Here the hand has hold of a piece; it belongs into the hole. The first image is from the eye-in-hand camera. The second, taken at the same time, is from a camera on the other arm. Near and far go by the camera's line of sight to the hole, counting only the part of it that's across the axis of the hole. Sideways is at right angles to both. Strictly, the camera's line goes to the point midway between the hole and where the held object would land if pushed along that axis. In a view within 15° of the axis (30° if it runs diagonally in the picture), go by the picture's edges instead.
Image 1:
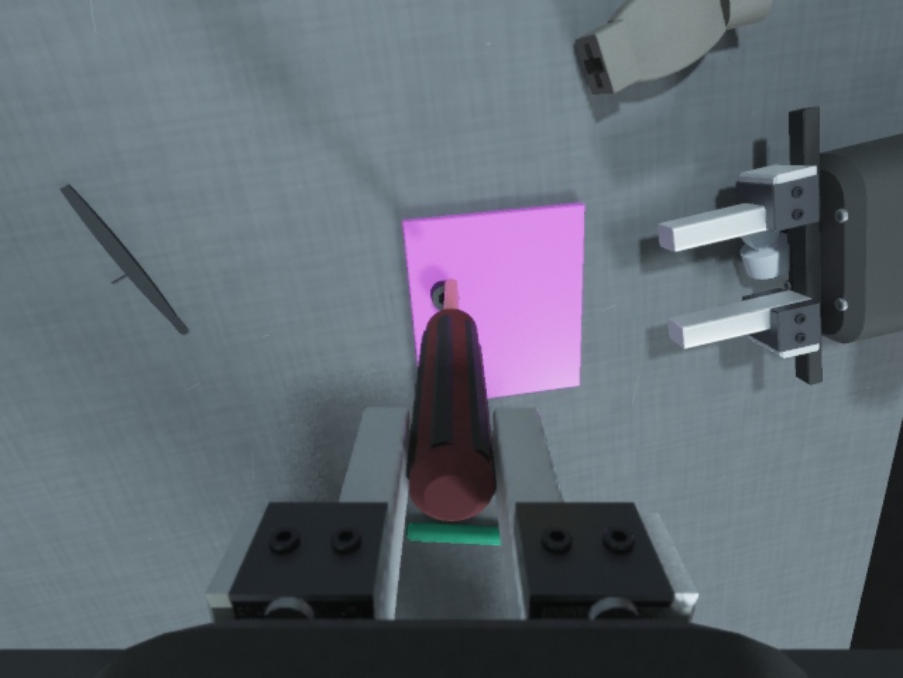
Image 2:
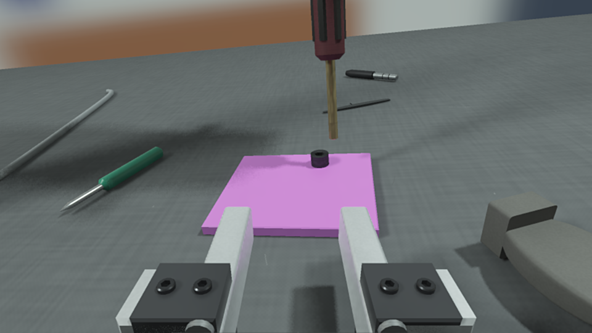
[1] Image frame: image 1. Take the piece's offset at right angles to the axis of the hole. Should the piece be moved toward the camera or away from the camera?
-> away from the camera
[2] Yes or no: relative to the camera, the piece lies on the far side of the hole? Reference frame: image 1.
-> No
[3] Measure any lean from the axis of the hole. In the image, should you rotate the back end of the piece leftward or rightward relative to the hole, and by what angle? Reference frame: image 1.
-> Rightward, 8.2°
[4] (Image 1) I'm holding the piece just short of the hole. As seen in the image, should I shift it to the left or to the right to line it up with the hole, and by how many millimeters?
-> To the left, 5 mm
